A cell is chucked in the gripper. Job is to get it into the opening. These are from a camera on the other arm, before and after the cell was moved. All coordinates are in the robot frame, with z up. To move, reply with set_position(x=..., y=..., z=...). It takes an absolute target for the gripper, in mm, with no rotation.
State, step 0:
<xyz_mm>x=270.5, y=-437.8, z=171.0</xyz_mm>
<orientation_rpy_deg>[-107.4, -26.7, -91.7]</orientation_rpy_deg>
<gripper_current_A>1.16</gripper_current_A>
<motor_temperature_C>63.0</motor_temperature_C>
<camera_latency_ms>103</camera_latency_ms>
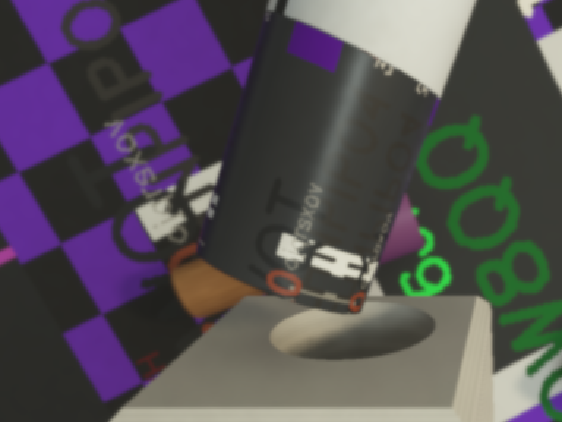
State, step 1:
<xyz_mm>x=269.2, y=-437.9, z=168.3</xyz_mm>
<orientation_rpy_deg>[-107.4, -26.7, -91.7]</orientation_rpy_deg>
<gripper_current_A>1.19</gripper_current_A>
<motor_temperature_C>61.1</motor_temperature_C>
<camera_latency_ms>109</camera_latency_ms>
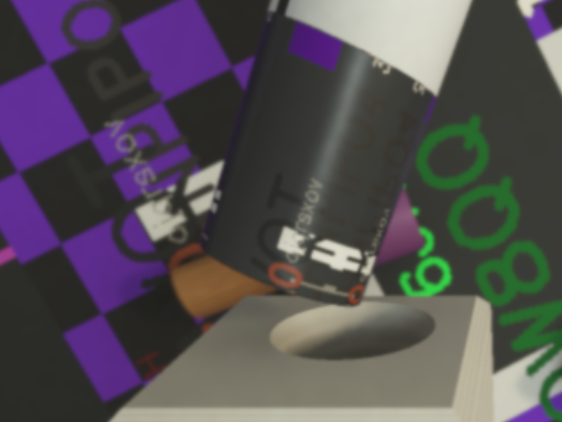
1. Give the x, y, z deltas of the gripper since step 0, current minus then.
x=-1.3, y=-0.1, z=-2.7
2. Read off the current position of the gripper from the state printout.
x=269.2, y=-437.9, z=168.3
